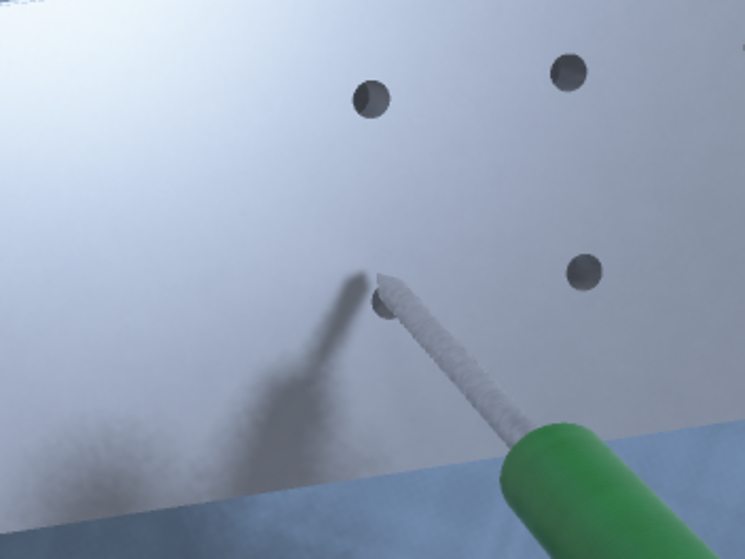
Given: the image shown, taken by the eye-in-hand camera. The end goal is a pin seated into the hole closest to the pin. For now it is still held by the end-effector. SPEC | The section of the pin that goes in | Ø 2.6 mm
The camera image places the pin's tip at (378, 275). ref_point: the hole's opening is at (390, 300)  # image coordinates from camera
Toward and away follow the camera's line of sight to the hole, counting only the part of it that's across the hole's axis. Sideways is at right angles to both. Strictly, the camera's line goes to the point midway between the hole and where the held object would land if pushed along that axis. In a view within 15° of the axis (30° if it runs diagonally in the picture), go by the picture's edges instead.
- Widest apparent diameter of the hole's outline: 38 px
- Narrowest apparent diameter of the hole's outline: 36 px
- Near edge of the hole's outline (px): (373, 293)
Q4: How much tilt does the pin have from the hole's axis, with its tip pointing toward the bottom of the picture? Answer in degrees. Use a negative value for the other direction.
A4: -12
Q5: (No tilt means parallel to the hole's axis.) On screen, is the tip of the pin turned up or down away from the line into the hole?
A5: up
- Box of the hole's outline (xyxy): [371, 281, 408, 319]
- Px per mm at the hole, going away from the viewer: 9.9
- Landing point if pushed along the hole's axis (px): (366, 269)
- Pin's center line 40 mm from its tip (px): (572, 492)
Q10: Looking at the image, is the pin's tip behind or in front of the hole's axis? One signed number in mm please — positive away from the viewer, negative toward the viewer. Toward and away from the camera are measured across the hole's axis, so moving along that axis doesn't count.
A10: -3
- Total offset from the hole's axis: 4 mm
